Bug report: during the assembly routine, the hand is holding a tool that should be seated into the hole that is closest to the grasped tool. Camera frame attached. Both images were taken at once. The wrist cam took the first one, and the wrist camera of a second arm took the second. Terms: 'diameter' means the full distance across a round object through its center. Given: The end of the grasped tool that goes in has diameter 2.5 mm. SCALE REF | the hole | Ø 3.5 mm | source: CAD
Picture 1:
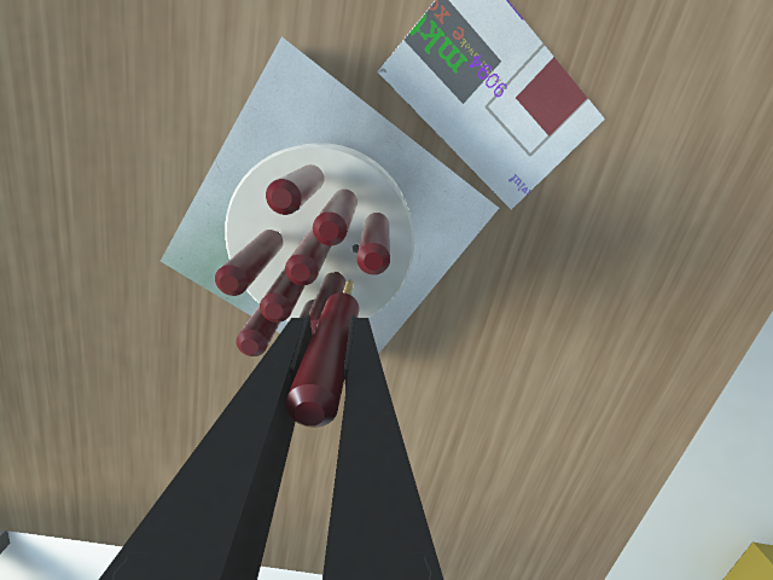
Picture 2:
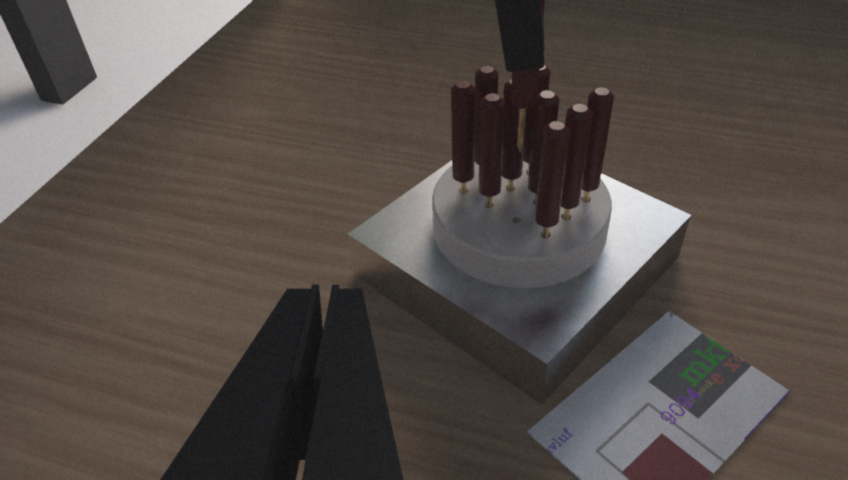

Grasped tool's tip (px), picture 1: [351, 279]
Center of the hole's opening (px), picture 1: [356, 248]
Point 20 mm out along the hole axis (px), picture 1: [352, 265]
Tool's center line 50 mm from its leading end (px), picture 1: [324, 366]
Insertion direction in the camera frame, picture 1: [0.00, -0.37, 0.93]
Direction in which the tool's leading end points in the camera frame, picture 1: [0.03, -0.37, 0.93]
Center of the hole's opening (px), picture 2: [516, 219]
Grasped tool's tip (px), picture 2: [519, 152]
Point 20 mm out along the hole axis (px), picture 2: [519, 180]
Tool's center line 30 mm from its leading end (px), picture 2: [524, 79]
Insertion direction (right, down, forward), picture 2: [0.04, 0.73, 0.69]
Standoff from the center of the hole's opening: 33.3 mm
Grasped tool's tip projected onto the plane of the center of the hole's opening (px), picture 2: [515, 220]
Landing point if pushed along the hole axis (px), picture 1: [358, 249]
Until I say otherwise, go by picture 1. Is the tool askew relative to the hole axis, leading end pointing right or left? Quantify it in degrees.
Right, 2 degrees
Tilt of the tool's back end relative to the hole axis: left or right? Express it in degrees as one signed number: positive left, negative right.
+2
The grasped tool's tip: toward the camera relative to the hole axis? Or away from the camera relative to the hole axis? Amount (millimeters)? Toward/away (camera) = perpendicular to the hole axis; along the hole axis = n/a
Away, 0.3 mm
